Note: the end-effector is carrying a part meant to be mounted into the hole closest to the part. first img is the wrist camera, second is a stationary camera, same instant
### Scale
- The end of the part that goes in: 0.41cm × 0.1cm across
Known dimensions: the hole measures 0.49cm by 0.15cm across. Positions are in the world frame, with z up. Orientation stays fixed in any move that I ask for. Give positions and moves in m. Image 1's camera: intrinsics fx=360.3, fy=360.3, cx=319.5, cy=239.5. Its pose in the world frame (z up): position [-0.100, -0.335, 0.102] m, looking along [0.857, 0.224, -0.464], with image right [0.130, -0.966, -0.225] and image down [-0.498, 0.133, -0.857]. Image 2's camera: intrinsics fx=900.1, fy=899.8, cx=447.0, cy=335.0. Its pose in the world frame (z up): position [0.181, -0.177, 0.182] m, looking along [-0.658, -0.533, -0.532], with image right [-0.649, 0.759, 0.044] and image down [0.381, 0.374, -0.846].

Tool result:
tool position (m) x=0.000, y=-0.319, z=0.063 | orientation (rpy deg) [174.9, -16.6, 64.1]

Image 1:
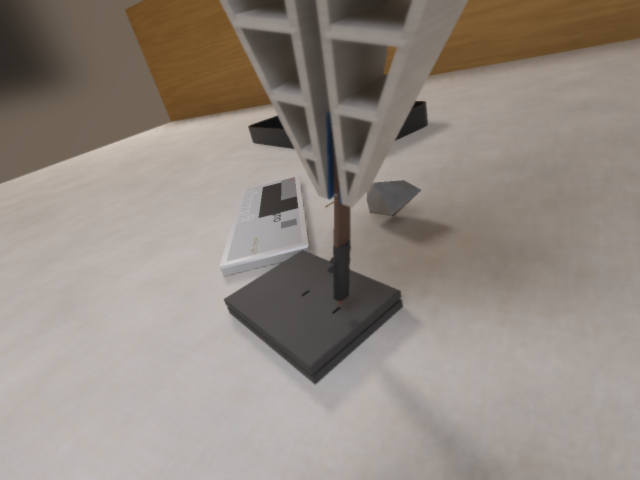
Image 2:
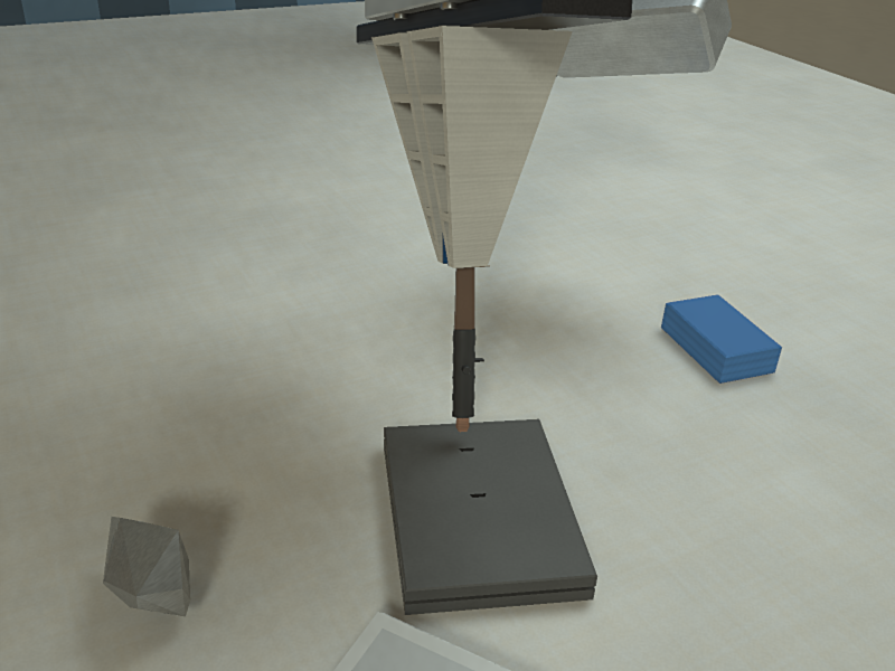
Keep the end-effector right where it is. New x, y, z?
x=0.000, y=-0.319, z=0.063

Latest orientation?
[174.9, -16.6, 64.1]
